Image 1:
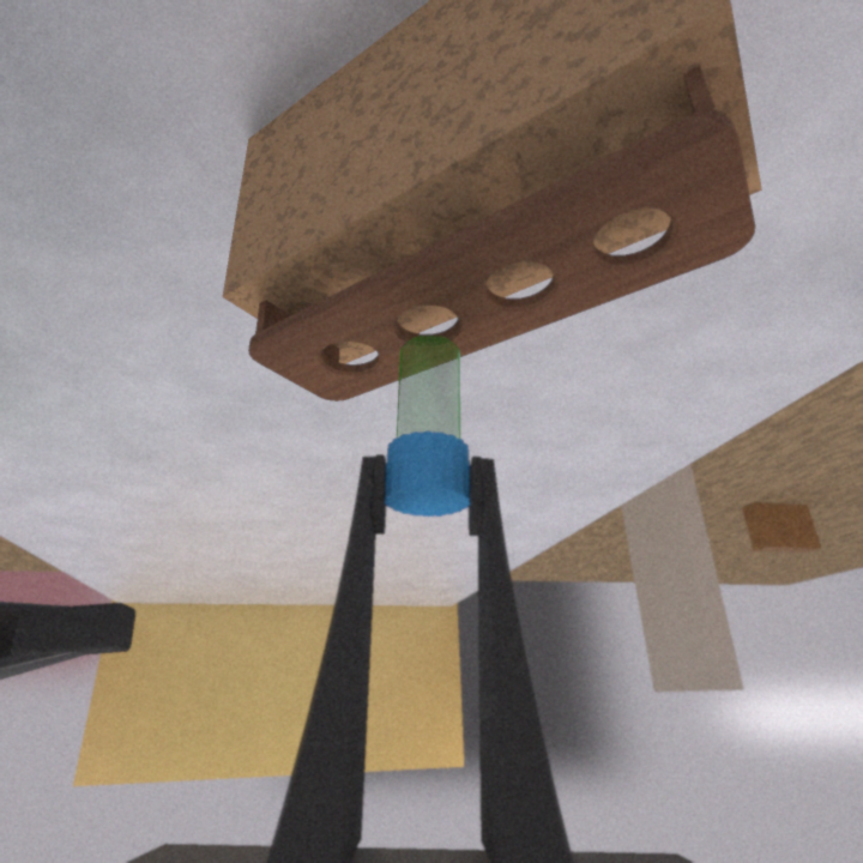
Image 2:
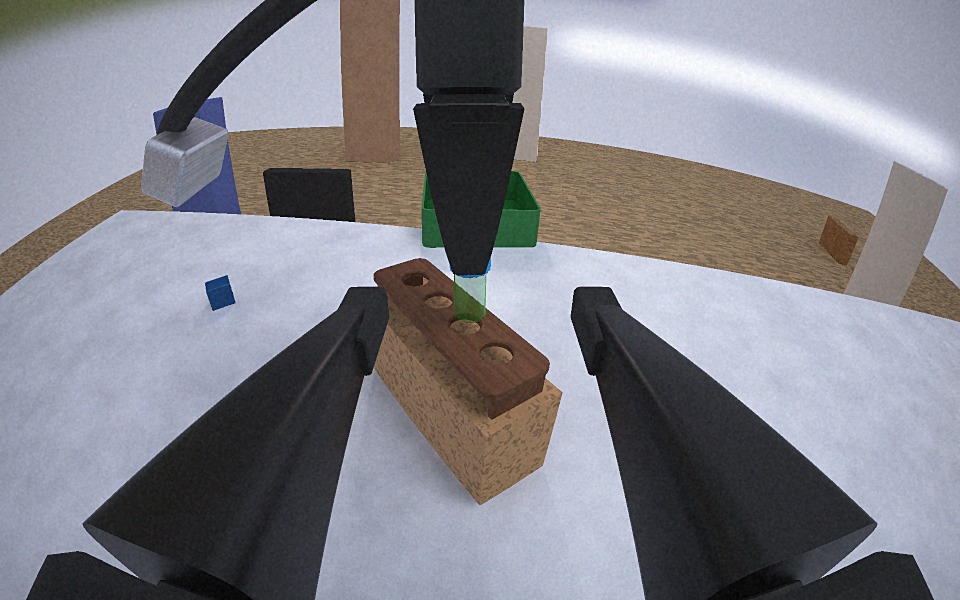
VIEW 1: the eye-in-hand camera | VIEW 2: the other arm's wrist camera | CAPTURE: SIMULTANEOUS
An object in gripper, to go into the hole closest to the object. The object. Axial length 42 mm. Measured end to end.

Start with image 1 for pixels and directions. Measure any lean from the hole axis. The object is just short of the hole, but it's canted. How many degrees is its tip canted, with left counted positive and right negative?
-2°
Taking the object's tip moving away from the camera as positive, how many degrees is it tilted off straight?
2°
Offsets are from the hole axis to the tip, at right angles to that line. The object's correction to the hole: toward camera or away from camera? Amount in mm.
Toward camera, 2.6 mm.
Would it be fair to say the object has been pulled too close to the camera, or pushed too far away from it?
pushed
